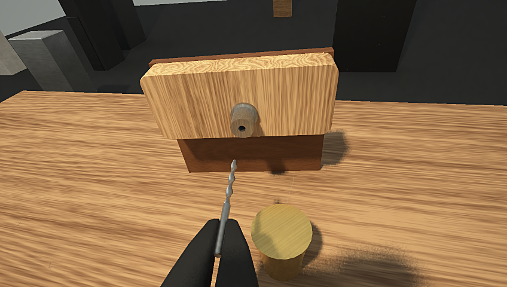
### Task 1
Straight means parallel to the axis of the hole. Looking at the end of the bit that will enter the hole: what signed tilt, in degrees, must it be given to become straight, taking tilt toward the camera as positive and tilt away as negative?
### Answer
2°
